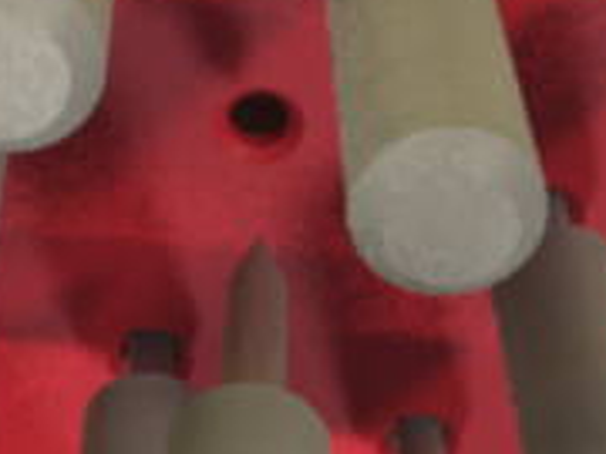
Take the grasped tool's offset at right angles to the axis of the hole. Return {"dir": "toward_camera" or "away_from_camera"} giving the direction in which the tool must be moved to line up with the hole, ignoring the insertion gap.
{"dir": "toward_camera"}

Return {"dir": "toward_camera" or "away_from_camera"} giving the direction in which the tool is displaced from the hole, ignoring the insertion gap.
{"dir": "away_from_camera"}

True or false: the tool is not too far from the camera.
False

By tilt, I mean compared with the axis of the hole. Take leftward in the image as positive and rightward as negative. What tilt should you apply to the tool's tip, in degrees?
3°
